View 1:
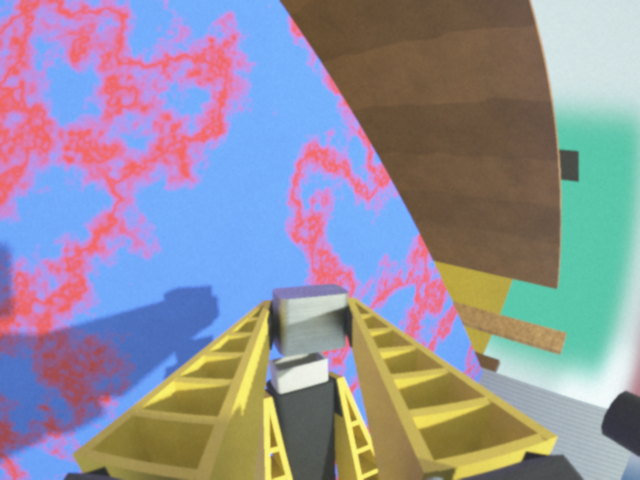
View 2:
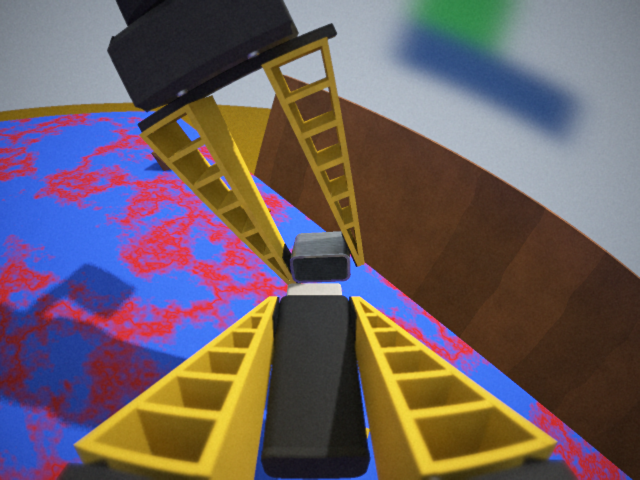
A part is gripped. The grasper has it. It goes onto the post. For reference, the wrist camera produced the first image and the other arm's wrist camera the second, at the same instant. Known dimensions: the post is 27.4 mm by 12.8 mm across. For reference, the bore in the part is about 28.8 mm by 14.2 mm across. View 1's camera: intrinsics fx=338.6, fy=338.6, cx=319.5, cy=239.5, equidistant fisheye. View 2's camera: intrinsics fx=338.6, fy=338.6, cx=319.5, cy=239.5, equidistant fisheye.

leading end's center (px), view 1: (309, 344)
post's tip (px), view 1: (298, 359)
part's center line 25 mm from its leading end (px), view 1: (310, 294)
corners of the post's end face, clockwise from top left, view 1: (267, 360), (317, 348), (328, 358), (276, 372)
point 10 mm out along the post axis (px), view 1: (296, 342)
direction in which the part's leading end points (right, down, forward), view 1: [-0.02, 0.99, 0.14]
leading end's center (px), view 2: (320, 269)
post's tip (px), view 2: (314, 293)
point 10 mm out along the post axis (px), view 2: (314, 282)
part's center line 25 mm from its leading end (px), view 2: (322, 246)
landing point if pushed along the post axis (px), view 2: (320, 280)
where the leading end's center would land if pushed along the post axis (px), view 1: (310, 365)
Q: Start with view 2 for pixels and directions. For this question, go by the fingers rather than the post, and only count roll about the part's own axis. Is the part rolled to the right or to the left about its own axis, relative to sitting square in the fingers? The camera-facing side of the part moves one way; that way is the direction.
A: right
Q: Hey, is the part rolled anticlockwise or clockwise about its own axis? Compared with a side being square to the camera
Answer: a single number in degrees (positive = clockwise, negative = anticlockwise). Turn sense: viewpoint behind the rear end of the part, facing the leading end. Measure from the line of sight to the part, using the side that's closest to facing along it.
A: 8
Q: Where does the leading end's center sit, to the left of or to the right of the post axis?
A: right
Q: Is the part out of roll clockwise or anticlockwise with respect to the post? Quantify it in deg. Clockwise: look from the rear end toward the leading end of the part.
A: clockwise, 5 degrees
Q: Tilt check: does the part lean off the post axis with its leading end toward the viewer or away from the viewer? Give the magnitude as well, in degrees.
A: 0 degrees
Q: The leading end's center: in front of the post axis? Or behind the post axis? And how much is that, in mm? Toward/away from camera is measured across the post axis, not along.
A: in front, 8.0 mm
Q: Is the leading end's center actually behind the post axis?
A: no
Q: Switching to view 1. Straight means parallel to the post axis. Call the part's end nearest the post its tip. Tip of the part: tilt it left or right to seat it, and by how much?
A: Right by 4°
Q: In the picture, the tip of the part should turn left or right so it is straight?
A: right
